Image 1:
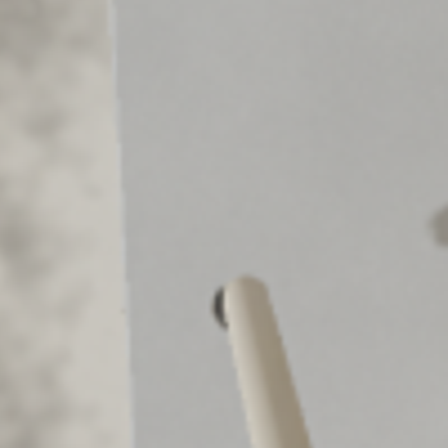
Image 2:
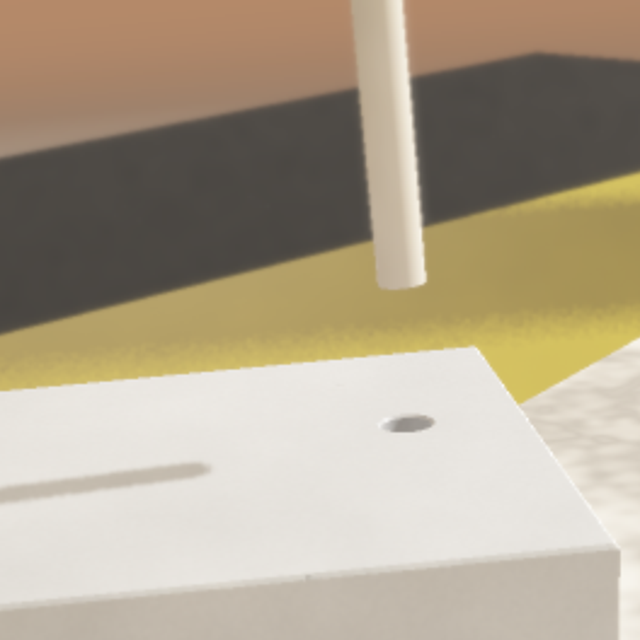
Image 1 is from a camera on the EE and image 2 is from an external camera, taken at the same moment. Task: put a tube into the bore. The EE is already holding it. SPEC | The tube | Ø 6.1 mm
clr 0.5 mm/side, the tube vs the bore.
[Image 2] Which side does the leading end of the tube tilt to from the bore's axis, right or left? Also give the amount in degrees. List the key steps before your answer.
Leading end at [401, 282]
30 mm back along its center line: [380, 44]
If it were straight, that would be at [391, 43]
The difference has a component of 11.2 px left
At about 8.23 px/mm, that's 11.2 / 8.23 = 1.4 mm
Its back end leans asin(1.4 / 30) = 3° that way, so its leading end points right
=> right, 3°

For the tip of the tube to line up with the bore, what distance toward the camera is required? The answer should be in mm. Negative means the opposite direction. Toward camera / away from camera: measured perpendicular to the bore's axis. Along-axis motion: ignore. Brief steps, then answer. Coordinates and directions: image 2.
Image 2: leading end at [401, 282], bore at [406, 423]
Image 1: leading end at [246, 297], bore at [238, 306]
Let g be the gap along the axis, d the offset away from image 2's camera, and s the offset to the right in image 2
s ≈ 0.2 mm
In image 2 it looks 18.0 mm out along the axis: 0.95 g + 0.32 d = 18.0
In image 1 it looks -1.1 mm out along the axis: 0.27 g + 0.95 d - 0.16 s = -1.1
Solving: g = 21.4 mm, d = -7.2 mm
=> -7.2
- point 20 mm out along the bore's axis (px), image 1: [241, 347]
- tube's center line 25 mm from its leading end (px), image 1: [259, 353]
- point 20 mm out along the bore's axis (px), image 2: [400, 279]
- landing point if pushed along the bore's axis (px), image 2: [408, 440]
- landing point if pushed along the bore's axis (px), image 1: [243, 257]

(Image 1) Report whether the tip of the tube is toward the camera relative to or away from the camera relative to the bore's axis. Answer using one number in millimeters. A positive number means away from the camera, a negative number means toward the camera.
-7.3

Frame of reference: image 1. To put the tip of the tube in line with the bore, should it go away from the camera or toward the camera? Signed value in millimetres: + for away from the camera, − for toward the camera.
7.3
